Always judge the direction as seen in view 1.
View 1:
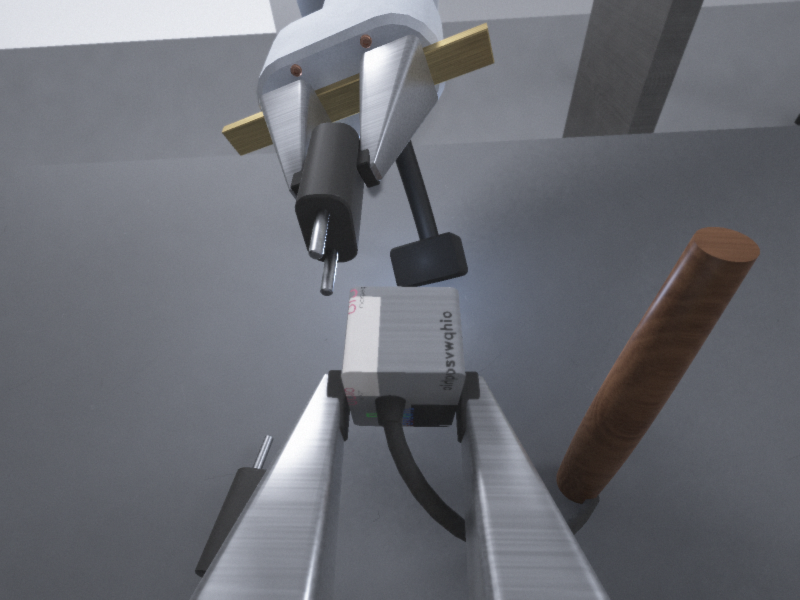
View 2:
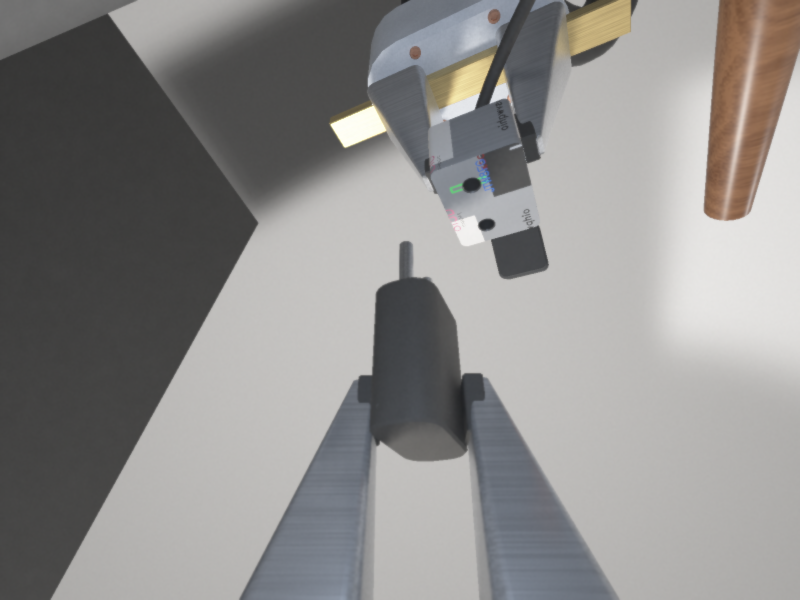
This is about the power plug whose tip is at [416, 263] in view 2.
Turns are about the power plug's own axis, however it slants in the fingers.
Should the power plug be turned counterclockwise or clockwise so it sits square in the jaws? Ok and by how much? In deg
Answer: Counterclockwise, 19 degrees
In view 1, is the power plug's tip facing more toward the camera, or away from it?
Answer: Toward
